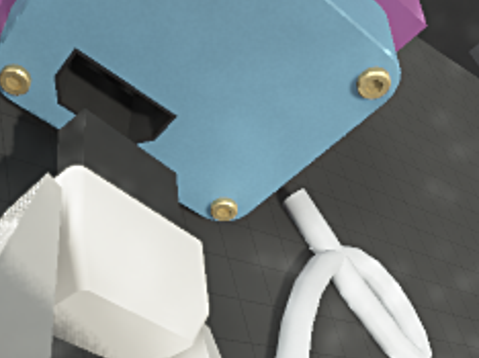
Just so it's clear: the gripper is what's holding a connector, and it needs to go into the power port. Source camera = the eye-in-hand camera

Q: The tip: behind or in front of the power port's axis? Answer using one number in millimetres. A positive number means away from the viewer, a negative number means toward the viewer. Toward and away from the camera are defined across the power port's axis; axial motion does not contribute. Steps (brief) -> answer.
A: Tip at [111, 157], power port at [110, 104]
Gap along the axis ≈ 18.7 mm
Pushed straight in, it lands at [122, 92]
Its miss has a component of 14.8 px toward the viewer
Scale that way ≈ 4.43 px/mm
Offset = 14.8 / 4.43 = 3.3 mm
Answer: -3.3
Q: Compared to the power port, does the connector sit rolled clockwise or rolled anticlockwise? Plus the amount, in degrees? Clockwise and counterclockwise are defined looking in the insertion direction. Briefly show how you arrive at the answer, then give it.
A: Across its tip, its midline runs from [62, 125] to [154, 186]
Matched to the power port, that would run from [56, 131] to [161, 181]
So it's rolled about 10° clockwise
Answer: 10 degrees clockwise
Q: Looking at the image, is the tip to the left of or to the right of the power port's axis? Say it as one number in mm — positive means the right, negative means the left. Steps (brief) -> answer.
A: Tip at [111, 157], power port at [110, 104]
Gap along the axis ≈ 18.7 mm
Pushed straight in, it lands at [122, 92]
Its miss has a component of 10.3 px to the right
Scale that way ≈ 5.34 px/mm
Offset = 10.3 / 5.34 = 1.9 mm
Answer: 1.9
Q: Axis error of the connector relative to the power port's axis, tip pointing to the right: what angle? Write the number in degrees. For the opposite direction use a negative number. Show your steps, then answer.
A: Tip at [111, 157]
30 mm back along its center line: [114, 305]
If it were straight, that would be at [87, 294]
The difference has a component of 28.4 px to the right
At about 6.92 px/mm, that's 28.4 / 6.92 = 4.1 mm
Its tail end leans asin(4.1 / 30) = 8° that way, so its tip points to the left
Answer: -8
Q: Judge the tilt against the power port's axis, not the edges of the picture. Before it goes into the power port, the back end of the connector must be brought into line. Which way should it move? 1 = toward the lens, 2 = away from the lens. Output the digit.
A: 1
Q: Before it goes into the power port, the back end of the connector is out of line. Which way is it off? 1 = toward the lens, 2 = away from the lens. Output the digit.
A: 2
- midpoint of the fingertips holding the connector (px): [114, 267]
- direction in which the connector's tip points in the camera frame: [-0.05, -0.83, 0.55]
